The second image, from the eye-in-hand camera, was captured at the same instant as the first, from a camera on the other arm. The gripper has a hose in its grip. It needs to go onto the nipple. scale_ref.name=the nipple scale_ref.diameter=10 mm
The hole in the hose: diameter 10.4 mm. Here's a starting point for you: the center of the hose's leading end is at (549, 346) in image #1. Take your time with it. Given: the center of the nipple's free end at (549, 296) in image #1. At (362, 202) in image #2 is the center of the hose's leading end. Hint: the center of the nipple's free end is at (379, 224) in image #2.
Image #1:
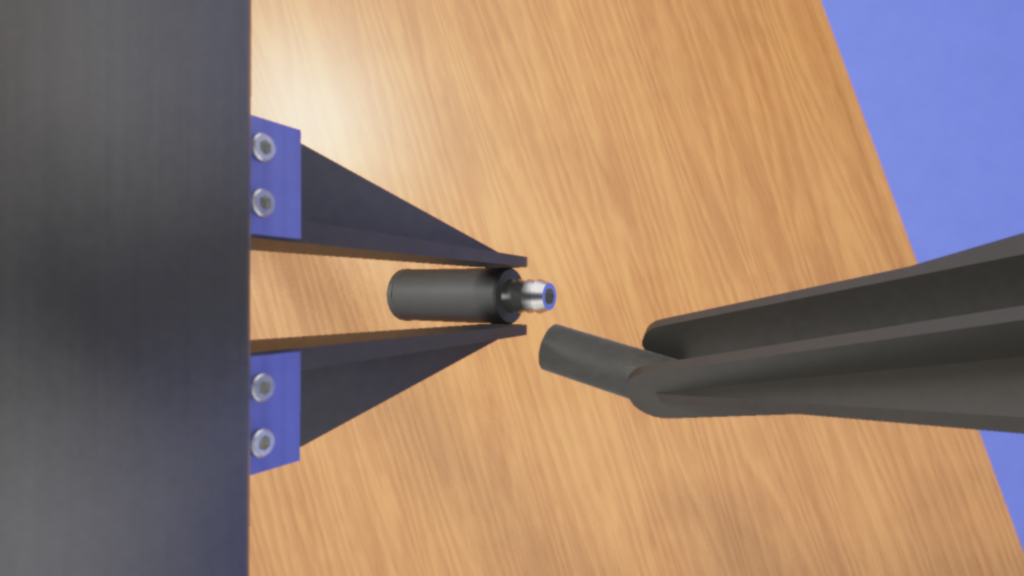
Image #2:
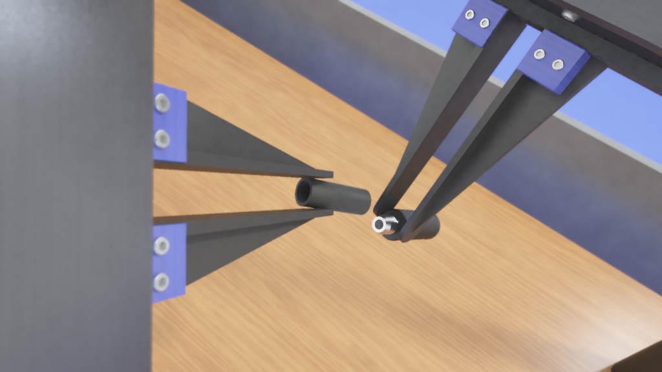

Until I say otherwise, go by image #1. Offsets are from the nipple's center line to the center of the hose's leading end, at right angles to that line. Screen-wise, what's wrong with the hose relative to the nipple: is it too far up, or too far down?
It's too far down on the screen.
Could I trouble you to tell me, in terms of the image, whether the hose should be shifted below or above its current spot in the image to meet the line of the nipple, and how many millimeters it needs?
Above, 14.0 mm
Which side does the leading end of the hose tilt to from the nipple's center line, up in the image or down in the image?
Up
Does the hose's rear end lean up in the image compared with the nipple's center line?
No
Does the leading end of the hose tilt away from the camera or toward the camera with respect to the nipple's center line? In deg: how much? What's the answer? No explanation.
Toward, 6°
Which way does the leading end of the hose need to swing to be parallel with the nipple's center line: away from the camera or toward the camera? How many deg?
Away, 6°
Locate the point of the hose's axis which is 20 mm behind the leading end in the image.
(616, 367)
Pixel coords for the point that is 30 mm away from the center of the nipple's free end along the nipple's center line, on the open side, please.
(650, 297)
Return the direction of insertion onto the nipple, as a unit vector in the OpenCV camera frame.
[-0.83, -0.01, 0.56]
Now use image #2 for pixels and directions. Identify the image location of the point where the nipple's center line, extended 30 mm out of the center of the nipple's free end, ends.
(343, 224)
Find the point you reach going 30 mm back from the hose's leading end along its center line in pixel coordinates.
(314, 193)
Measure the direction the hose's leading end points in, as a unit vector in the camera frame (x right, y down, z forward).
[0.77, 0.15, 0.63]
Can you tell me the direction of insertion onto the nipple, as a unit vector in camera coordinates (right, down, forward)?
[0.60, 0.07, 0.80]
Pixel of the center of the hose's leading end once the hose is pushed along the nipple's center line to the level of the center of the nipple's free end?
(364, 202)
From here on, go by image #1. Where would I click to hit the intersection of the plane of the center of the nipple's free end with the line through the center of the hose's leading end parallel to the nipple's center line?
(544, 346)
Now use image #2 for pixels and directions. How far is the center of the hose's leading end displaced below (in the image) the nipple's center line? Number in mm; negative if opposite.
-10.7
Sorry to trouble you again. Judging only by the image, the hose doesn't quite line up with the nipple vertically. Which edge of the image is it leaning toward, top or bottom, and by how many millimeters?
Top, 10.7 mm
